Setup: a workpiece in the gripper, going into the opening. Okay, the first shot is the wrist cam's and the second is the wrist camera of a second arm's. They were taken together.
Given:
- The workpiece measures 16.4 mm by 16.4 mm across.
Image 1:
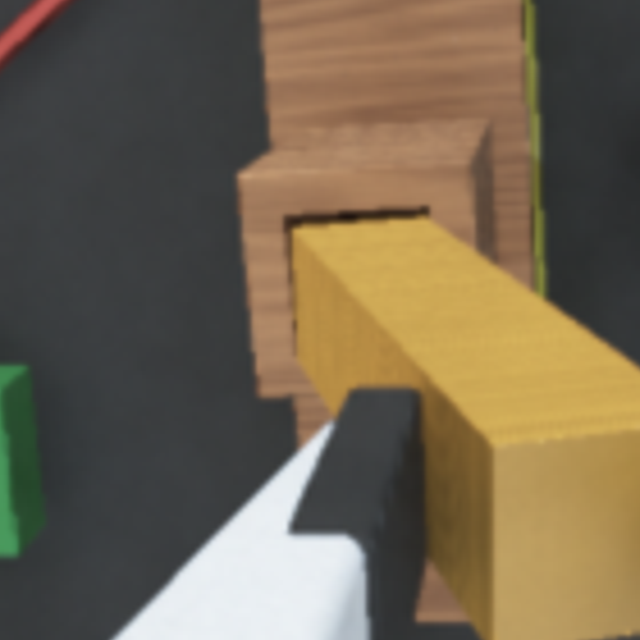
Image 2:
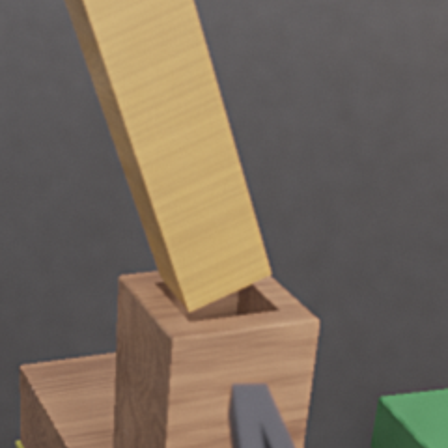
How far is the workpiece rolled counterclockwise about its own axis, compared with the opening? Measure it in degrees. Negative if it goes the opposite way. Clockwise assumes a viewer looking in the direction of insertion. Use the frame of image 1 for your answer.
-3

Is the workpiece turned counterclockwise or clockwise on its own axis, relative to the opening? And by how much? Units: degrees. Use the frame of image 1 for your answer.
Clockwise, 3°

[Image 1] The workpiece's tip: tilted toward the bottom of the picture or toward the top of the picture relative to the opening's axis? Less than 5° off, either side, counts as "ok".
ok

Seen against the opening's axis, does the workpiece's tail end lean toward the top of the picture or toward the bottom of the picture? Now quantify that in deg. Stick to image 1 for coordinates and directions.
Down, 1°
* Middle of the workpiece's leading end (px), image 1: x=361, y=289
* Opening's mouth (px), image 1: x=361, y=282
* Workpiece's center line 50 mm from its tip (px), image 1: x=488, y=420
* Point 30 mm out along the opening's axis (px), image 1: x=322, y=346
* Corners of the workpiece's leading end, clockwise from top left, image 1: x=292, y=228, x=426, y=217, x=428, y=348, x=297, y=361
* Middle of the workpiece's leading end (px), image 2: x=214, y=276
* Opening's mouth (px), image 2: x=216, y=296
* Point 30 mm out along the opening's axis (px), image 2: x=228, y=139
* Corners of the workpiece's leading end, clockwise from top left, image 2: x=160, y=277, x=238, y=242, x=271, y=274, x=189, y=312
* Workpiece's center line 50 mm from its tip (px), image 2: x=132, y=16
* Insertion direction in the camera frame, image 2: [-0.02, 0.84, 0.54]
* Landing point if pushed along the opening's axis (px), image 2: x=212, y=296
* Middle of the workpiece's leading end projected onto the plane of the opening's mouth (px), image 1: x=366, y=281

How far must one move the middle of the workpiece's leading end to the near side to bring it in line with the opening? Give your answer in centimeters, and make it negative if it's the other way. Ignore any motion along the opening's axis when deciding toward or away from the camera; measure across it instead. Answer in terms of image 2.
-0.03
